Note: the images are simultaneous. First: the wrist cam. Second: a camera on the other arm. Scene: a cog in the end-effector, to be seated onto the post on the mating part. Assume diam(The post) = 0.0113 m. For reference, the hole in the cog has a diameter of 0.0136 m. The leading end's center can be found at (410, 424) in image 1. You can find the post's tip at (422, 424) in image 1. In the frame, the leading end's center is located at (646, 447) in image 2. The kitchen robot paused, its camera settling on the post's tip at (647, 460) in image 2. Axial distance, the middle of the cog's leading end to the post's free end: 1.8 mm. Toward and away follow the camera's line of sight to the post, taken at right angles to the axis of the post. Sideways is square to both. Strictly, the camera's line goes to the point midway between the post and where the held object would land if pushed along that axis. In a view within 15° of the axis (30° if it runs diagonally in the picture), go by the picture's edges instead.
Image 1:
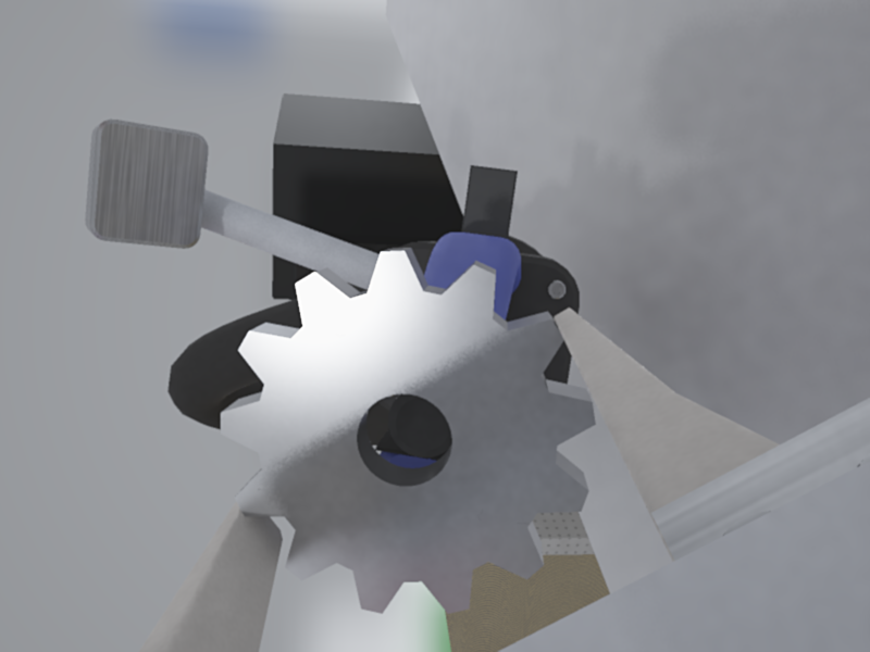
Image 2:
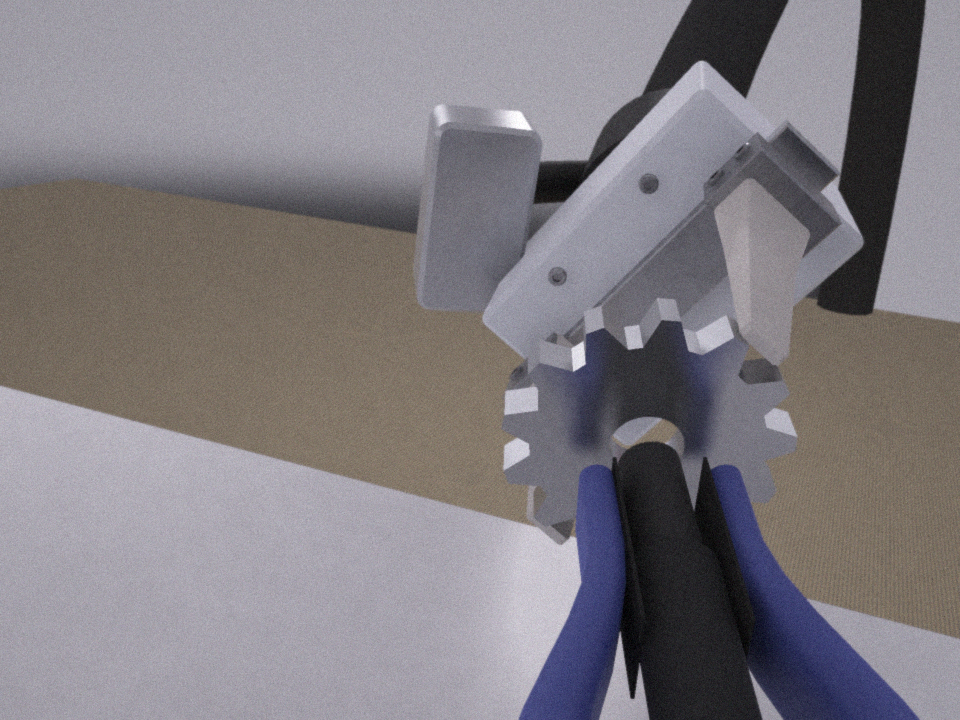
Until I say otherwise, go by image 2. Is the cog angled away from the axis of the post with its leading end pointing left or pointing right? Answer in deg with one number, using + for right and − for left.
-2

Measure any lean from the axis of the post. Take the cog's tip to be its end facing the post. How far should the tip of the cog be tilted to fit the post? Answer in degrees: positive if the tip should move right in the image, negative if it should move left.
+2°

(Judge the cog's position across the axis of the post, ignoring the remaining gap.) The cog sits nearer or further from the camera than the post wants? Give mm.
Nearer, 1.6 mm.

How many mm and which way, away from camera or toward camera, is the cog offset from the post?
1.6 mm toward the camera.

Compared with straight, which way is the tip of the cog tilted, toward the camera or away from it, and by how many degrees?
Toward the camera, 2°

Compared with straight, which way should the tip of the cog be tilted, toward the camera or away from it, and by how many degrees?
Away from the camera, 2°
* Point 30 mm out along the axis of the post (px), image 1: (388, 487)
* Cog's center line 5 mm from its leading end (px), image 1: (406, 434)
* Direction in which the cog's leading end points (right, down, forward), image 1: [0.09, -0.15, 0.98]
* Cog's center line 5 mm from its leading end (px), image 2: (643, 430)
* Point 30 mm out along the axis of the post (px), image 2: (626, 365)
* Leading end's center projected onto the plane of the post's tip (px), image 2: (648, 453)
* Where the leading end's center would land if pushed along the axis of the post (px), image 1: (412, 422)
